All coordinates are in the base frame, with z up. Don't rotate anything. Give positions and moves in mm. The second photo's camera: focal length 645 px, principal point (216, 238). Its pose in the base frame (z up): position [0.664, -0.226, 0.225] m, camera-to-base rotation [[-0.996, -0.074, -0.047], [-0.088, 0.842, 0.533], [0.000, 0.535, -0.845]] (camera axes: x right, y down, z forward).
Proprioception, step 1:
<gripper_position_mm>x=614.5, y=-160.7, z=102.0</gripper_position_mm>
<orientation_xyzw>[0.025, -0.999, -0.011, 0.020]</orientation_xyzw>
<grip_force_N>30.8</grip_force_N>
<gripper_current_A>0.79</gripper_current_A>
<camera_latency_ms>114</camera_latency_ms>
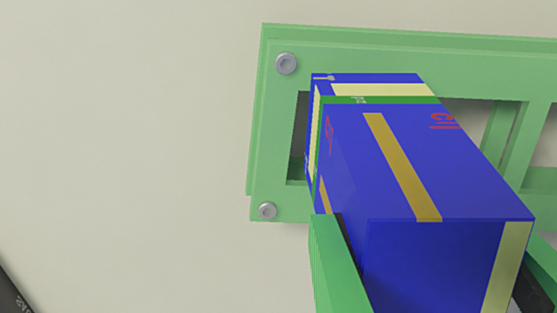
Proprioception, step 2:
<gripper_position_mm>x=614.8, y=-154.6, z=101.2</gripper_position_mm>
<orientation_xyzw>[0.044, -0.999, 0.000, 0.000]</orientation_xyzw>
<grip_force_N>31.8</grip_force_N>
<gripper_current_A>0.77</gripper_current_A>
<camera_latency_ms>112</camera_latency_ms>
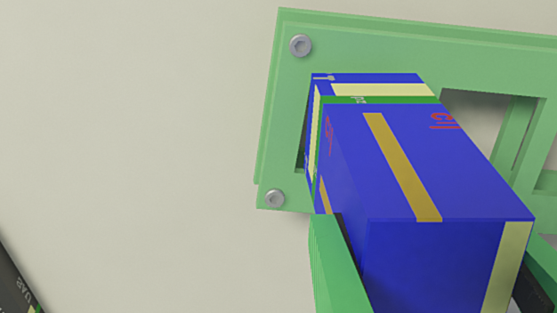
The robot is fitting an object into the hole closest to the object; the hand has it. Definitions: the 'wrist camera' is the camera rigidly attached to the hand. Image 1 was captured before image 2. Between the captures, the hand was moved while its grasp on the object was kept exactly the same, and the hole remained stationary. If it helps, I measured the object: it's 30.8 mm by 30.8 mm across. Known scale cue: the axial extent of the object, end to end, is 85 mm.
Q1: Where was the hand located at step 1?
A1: x=614.5, y=-160.7, z=102.0

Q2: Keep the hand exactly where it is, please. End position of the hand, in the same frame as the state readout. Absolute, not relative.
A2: x=614.8, y=-154.6, z=101.2

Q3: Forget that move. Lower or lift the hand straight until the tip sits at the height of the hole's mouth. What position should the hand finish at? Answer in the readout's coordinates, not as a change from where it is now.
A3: x=614.8, y=-154.6, z=95.0
